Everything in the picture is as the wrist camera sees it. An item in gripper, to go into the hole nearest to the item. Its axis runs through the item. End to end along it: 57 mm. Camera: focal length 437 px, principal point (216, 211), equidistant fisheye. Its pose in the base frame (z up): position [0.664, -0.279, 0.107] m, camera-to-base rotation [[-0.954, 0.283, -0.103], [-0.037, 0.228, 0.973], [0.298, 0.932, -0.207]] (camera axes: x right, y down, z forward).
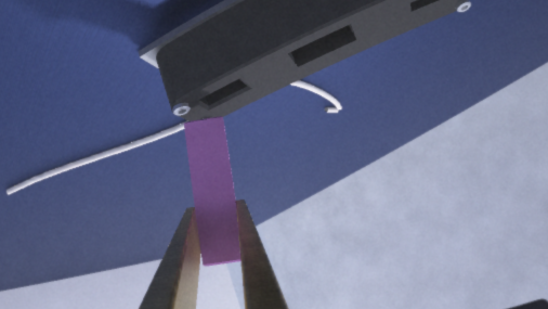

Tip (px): (203, 121)
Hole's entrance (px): (223, 95)
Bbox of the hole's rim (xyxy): [198, 80, 248, 108]
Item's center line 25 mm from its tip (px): (212, 181)
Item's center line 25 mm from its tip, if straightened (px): (222, 177)
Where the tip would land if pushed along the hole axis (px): (199, 106)
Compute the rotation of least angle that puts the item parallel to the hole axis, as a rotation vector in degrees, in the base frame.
[5, -9, 0]
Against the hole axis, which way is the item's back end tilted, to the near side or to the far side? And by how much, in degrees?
Far side, 4°
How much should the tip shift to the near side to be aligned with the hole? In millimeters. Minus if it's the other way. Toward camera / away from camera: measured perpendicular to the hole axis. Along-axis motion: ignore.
+2.7
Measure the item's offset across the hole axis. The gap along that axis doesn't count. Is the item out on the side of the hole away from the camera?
Yes
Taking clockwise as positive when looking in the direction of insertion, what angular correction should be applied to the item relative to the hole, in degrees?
-21°
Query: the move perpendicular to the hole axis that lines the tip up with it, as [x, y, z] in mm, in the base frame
[-10.3, -4.6, 0.0]
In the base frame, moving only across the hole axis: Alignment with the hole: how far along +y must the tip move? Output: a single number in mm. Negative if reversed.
-4.6
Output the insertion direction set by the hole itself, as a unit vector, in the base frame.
[0.00, 0.00, -1.00]
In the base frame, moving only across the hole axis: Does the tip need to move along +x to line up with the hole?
No
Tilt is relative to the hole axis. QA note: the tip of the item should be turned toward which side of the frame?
Left
